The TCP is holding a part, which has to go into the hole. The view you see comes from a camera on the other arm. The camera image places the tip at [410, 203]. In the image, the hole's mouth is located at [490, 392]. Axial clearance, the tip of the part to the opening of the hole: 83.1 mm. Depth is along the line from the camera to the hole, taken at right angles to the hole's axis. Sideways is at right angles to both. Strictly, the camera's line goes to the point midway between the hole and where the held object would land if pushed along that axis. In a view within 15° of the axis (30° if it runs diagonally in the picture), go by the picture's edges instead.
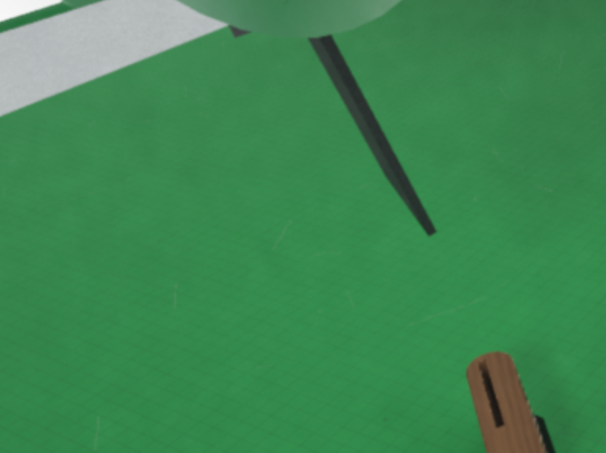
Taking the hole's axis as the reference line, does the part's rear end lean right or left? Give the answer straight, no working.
left
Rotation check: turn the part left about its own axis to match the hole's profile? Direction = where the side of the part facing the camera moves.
yes
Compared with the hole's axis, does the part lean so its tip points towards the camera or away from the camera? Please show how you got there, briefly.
Tip at [410, 203]
50 mm back along its center line: [321, 41]
If it were straight, that would be at [336, 29]
The difference has a component of 4.0 px towards the camera
At about 1.04 px/mm, that's 4.0 / 1.04 = 3.8 mm
Its rear end leans asin(3.8 / 50) = 4° that way, so its tip points away from the camera
Answer: away
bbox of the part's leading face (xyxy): [385, 172, 437, 237]
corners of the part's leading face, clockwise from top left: [385, 177], [393, 172], [437, 232], [428, 237]
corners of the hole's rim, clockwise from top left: [477, 362], [485, 359], [504, 424], [496, 427]
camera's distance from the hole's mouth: 32.9 cm
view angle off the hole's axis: 54°
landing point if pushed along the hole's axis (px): [490, 392]
